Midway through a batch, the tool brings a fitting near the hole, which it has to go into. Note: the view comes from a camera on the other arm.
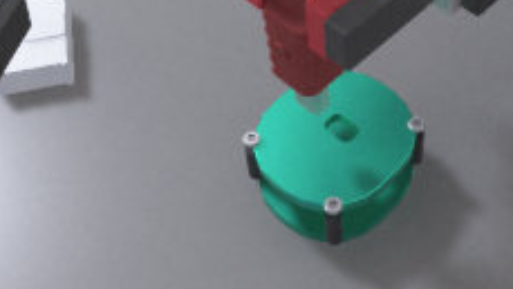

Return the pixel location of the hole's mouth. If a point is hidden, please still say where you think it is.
(341, 128)
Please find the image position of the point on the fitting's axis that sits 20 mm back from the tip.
(307, 61)
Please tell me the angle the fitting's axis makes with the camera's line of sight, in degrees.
37
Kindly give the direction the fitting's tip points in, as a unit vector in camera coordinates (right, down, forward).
[0.04, 0.70, 0.71]
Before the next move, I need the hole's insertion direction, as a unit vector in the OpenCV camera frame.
[0.00, 0.69, 0.72]
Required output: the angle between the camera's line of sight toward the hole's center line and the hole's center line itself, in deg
35
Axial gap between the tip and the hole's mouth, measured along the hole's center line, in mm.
18.1 mm
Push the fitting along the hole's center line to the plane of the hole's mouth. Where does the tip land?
(315, 142)
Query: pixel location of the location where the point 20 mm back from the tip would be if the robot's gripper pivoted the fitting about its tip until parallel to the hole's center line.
(310, 61)
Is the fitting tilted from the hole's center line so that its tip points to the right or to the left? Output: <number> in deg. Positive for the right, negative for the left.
+2
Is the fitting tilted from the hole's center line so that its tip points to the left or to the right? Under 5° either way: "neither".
neither
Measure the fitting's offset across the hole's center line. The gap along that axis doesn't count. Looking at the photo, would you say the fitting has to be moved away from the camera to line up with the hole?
Yes
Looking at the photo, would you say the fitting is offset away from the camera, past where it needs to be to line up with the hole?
No
